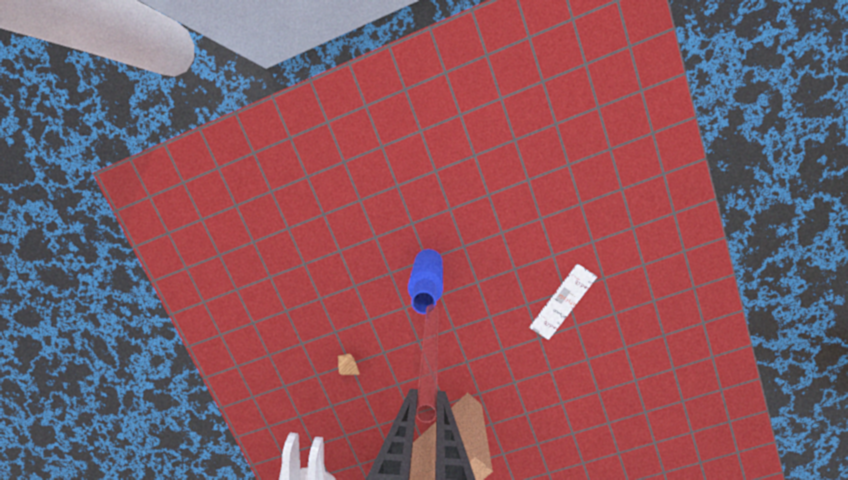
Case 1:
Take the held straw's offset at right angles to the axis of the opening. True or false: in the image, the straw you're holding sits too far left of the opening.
False
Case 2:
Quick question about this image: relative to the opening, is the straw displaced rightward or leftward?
It's displaced rightward.
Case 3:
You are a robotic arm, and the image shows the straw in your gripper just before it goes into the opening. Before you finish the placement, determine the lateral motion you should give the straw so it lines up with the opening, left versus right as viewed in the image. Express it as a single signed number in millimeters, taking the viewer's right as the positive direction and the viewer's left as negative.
-7.3 mm
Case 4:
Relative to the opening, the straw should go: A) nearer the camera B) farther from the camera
A
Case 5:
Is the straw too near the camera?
No
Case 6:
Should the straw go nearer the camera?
Yes
